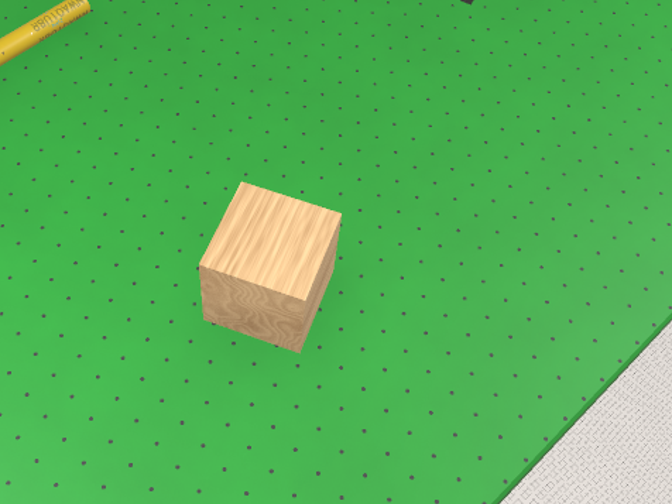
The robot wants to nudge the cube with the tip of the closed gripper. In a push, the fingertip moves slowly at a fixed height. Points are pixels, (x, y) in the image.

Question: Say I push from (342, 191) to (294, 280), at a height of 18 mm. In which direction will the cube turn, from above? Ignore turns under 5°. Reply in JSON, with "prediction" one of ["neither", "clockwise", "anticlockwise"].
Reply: {"prediction": "clockwise"}
